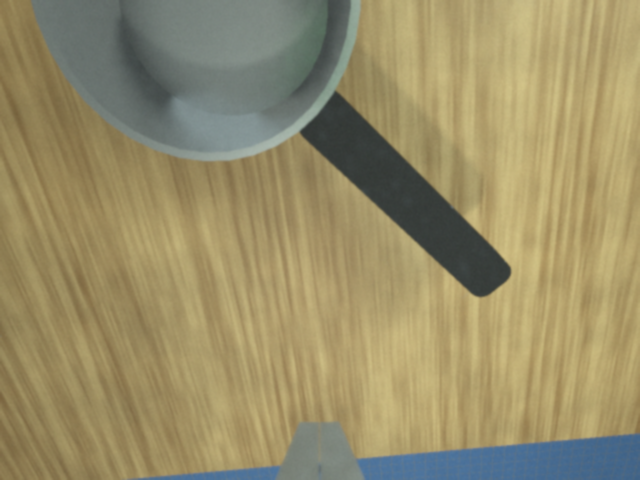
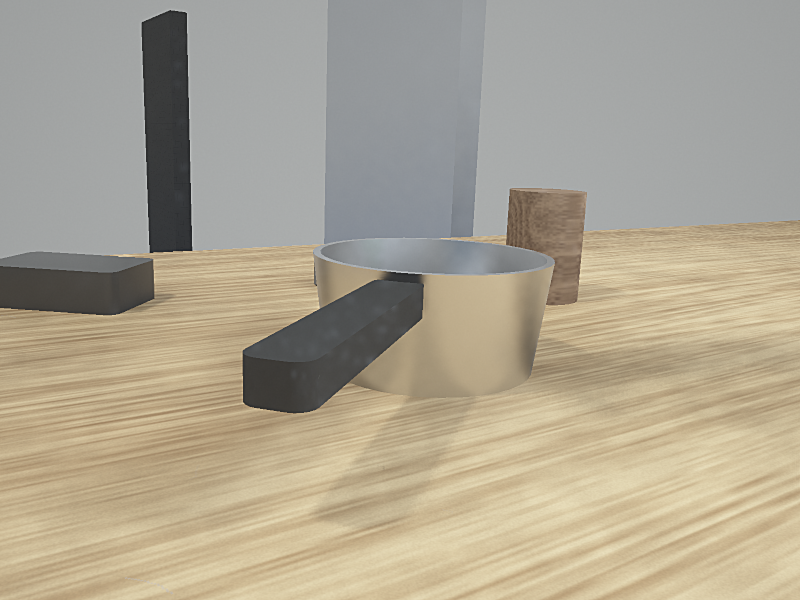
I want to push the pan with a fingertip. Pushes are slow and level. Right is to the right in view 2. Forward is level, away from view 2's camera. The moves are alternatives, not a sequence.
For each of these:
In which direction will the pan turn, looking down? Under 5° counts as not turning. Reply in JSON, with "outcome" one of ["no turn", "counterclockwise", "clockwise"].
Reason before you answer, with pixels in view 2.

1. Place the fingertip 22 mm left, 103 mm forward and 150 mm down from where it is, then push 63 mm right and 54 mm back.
Center of mass: [425, 324]
Path: [268, 321] to [385, 355]
Looking along the push, its line passes 29 mm right of the center of mass.
Pushing on the right turns it counterclockwise.
Answer: {"outcome": "counterclockwise"}

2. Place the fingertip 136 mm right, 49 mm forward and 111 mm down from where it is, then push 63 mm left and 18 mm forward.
Center of mass: [425, 324]
Path: [598, 278] to [455, 266]
Looking along the push, its line passes 1 mm right of the center of mass.
That leaves almost no lever to turn it.
Answer: {"outcome": "no turn"}

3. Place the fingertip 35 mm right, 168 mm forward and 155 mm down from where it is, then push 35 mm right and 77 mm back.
Center of mass: [425, 324]
Path: [379, 306] to [442, 341]
Looking along the push, its line passes 18 mm left of the center of mass.
Pushing on the left turns it clockwise.
Answer: {"outcome": "clockwise"}
